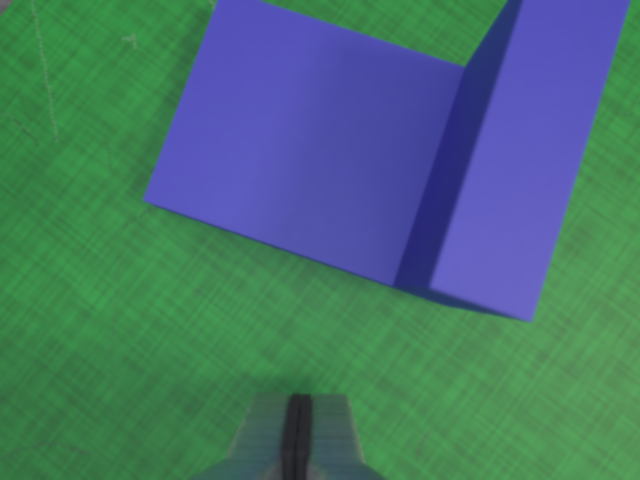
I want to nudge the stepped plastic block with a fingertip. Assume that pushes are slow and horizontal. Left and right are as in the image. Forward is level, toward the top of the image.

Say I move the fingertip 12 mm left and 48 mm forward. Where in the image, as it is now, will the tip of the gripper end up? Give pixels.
(245, 193)

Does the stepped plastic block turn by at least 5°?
Yes
